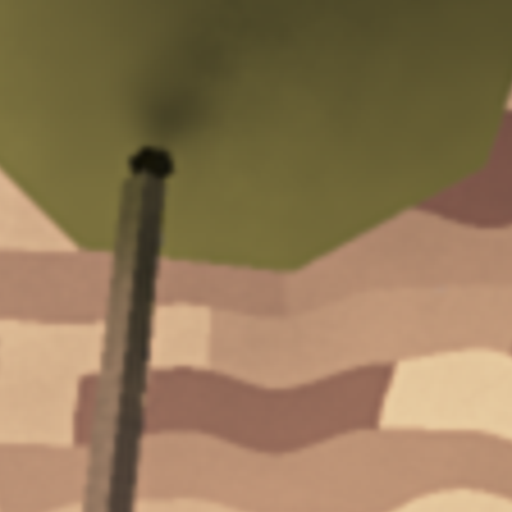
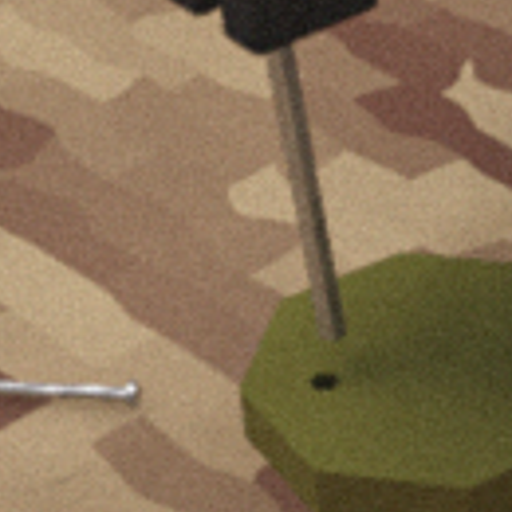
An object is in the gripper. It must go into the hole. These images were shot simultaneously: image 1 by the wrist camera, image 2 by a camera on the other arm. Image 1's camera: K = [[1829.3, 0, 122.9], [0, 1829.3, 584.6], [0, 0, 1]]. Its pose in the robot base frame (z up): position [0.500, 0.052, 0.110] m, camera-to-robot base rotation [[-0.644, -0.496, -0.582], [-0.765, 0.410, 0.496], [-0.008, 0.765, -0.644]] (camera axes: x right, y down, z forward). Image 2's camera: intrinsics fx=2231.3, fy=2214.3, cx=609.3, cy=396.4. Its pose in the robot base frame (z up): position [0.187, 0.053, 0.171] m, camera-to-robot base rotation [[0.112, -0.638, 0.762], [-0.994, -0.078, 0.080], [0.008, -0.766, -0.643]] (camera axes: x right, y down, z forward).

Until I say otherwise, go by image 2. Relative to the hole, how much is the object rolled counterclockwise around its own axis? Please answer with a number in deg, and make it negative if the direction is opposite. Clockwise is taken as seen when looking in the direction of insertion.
-15
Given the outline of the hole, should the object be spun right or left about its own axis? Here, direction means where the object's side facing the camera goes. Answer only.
Right
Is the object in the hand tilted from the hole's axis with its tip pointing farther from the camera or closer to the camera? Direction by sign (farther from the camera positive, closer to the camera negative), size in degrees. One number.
-2
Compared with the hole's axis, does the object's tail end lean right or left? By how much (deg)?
4° left
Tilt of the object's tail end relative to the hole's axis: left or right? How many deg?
4° left
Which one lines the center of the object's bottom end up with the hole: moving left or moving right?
Left
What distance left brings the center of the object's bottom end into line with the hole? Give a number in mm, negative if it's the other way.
2
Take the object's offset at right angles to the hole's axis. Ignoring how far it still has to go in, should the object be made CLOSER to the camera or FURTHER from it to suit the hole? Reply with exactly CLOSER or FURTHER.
CLOSER
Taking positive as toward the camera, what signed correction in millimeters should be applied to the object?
+2 mm
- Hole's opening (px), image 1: (151, 165)
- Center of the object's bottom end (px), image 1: (144, 189)
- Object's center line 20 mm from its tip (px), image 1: (126, 352)
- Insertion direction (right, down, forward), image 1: [0.01, -0.77, 0.64]
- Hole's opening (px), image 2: (325, 381)
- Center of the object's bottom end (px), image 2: (333, 333)
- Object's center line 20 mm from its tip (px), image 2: (310, 214)
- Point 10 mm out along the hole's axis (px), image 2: (319, 325)
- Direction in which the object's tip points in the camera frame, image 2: [0.07, 0.78, 0.62]
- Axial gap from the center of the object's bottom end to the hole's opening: 7 mm
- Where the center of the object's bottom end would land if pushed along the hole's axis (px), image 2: (336, 371)
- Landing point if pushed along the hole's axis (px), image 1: (144, 142)
